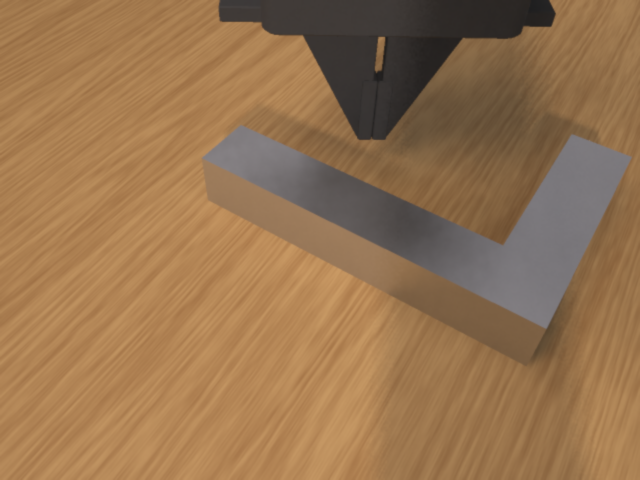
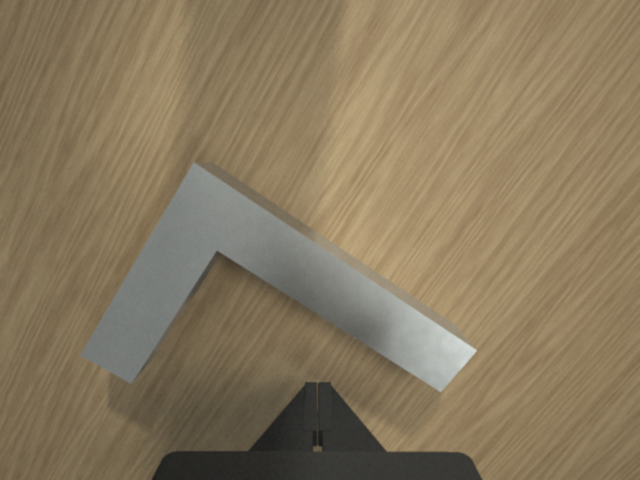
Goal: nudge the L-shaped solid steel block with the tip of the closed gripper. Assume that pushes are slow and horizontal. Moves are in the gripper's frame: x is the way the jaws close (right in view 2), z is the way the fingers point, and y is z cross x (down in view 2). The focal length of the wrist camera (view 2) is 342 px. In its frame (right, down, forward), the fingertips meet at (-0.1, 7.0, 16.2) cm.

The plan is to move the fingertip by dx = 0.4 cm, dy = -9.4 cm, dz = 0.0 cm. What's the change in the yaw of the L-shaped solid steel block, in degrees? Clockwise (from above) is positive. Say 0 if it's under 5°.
-41

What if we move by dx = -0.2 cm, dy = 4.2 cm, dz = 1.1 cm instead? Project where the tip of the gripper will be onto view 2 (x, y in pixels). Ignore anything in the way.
(314, 446)

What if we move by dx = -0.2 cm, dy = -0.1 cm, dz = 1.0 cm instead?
(313, 374)

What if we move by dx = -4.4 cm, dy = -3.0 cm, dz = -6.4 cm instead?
(152, 445)
